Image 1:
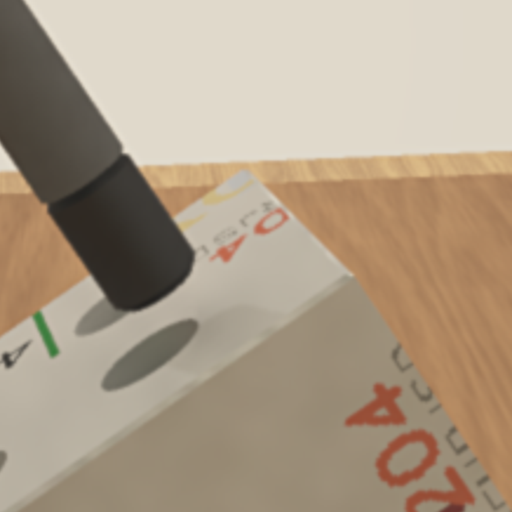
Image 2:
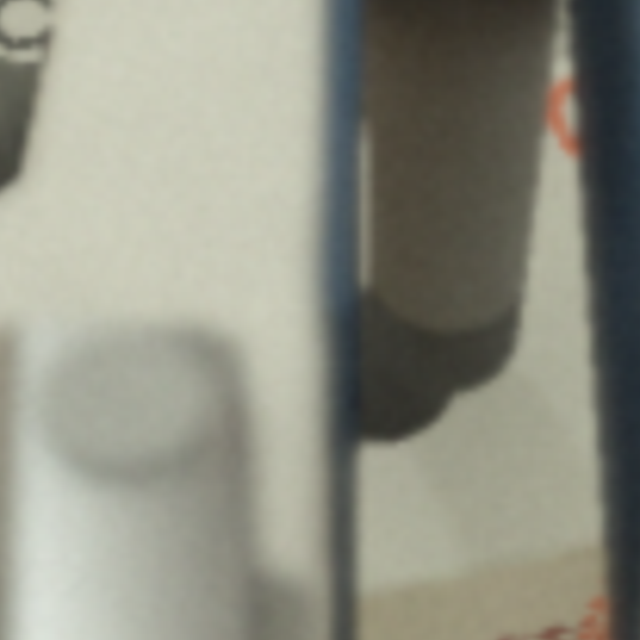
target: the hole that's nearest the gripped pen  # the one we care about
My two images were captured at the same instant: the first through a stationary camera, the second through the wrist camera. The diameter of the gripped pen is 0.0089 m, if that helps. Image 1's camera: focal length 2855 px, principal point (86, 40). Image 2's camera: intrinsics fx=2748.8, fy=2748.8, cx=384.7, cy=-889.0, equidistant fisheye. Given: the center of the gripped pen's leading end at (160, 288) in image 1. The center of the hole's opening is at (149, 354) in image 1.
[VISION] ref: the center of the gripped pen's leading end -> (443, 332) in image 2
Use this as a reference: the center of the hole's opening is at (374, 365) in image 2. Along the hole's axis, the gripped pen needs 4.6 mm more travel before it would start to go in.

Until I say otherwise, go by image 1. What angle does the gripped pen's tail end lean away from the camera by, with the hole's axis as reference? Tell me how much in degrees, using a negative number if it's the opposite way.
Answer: 0
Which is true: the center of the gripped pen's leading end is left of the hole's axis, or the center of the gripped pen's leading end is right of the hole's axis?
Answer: Right
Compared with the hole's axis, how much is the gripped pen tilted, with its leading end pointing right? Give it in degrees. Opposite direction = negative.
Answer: 0
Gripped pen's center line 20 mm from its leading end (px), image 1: (35, 106)
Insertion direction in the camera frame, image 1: [0.55, 0.81, 0.18]
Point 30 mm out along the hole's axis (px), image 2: (372, 180)
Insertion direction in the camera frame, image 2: [0.00, 0.71, 0.71]
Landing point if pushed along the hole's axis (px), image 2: (442, 356)
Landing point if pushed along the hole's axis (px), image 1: (188, 329)
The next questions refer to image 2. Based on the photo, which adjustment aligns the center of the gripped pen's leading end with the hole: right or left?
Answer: Left
